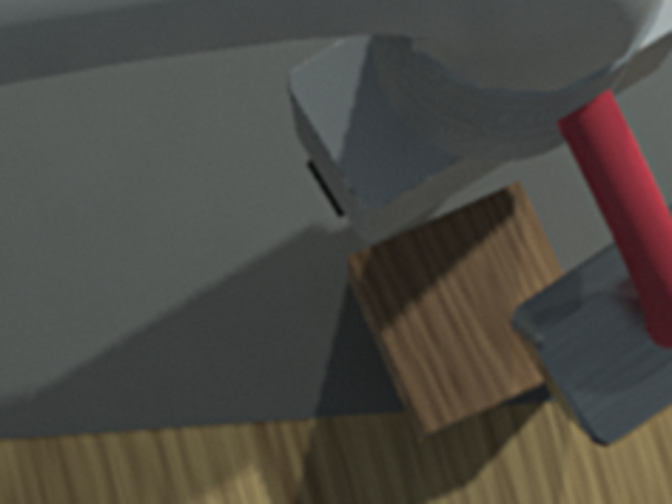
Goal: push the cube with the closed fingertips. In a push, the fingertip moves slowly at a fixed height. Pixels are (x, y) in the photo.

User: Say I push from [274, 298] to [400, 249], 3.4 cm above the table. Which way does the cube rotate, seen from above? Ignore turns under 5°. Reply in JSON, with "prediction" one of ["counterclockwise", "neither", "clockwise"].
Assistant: {"prediction": "clockwise"}
